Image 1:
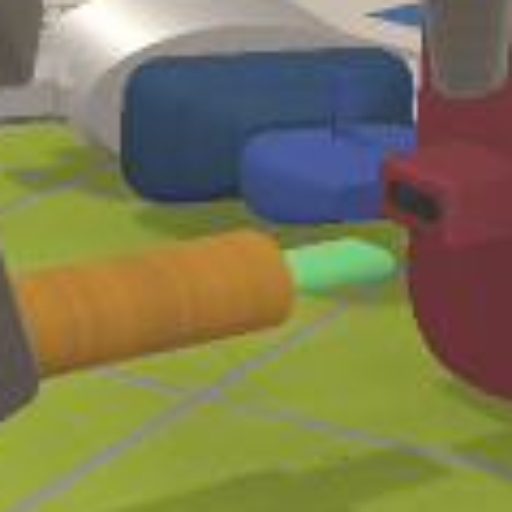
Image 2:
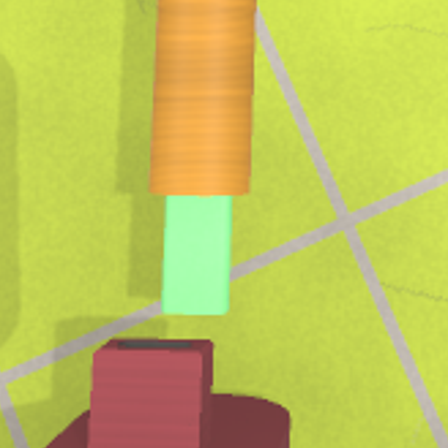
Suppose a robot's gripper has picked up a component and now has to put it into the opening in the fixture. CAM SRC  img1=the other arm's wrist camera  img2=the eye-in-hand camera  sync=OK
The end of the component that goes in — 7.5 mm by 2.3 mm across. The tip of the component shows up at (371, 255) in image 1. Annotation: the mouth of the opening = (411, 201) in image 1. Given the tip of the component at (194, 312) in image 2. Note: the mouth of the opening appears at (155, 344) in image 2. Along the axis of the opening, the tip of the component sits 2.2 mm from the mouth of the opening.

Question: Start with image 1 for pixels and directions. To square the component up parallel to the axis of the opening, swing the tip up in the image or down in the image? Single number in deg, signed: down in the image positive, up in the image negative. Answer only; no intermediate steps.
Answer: 0
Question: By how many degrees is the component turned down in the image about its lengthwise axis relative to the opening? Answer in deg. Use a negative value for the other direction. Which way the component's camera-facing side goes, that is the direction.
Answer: -3
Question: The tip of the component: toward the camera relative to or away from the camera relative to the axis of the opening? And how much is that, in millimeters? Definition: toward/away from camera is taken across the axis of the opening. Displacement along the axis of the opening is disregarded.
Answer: away, 4.9 mm
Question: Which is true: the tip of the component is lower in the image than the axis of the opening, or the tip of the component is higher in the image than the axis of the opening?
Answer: lower
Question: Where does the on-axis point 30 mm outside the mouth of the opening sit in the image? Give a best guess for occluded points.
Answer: (136, 252)
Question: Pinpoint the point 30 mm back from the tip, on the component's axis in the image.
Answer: (95, 312)
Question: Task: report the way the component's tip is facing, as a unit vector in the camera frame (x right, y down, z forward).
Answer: [0.72, -0.13, 0.68]
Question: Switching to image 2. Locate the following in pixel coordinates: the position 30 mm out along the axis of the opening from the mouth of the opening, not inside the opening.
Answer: (167, 58)
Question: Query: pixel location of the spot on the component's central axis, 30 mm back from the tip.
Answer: (205, 42)
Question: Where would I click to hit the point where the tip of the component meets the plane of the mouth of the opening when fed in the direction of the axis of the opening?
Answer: (194, 332)
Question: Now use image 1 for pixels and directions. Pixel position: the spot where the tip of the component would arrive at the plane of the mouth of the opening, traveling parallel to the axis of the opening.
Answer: (389, 252)
